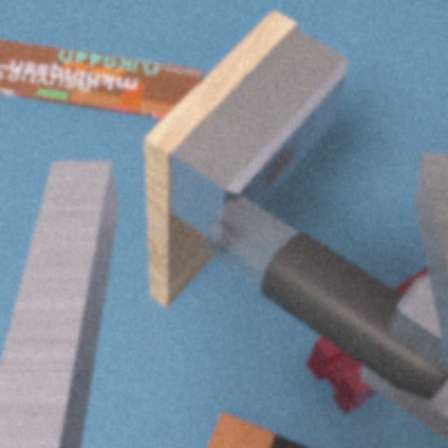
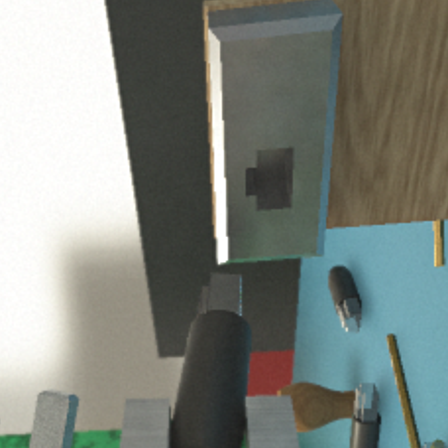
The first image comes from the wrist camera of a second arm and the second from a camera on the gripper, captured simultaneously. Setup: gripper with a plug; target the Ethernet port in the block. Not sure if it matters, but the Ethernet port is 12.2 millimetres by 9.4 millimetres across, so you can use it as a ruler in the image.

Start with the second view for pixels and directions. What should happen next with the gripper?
Tilt the plug's tail end 7° right and 2° closer to the camera, pivoting on its tip. Roll it 2° counterclockwise, as seen from its tail end. Move the plug 13.1 mm right and 23.3 mm closer to the camera. Then guide it straight in.
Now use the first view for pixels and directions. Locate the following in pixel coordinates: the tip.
(222, 223)
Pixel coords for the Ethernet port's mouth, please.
(279, 168)
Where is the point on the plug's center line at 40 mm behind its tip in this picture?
(393, 337)
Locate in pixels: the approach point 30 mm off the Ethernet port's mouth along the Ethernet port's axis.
(394, 241)
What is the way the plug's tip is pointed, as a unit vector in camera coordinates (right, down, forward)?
[-0.76, -0.50, 0.42]
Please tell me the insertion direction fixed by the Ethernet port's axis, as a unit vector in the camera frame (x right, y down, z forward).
[-0.79, -0.53, 0.30]
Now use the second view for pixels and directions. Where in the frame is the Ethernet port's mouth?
(274, 180)
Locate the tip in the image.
(226, 295)
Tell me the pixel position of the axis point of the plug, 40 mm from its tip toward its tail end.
(208, 421)
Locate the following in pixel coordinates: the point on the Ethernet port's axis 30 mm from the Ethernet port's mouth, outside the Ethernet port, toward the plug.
(290, 252)
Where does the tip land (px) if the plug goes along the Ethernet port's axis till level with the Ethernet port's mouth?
(226, 290)
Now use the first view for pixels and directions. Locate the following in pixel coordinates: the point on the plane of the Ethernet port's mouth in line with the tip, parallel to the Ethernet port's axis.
(215, 217)
